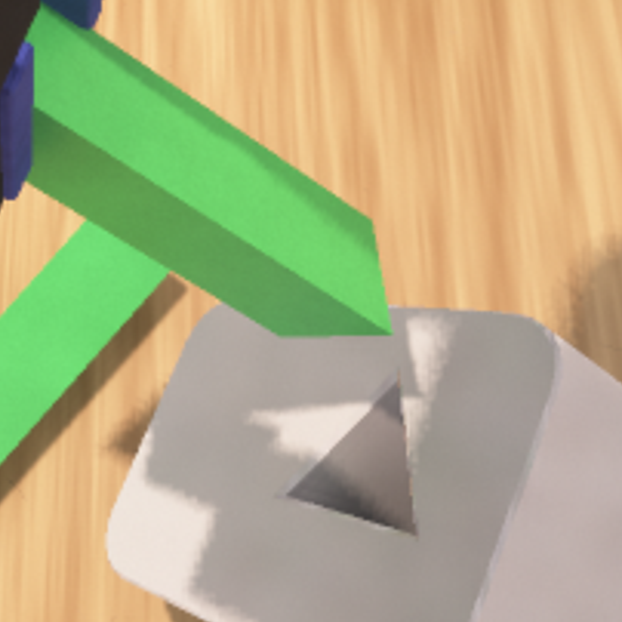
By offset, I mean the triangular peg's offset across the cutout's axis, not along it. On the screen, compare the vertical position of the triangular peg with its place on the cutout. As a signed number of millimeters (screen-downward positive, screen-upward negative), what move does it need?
+20 mm
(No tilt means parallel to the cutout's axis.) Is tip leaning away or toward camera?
toward
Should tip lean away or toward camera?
away
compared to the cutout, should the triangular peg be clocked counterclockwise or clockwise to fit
clockwise
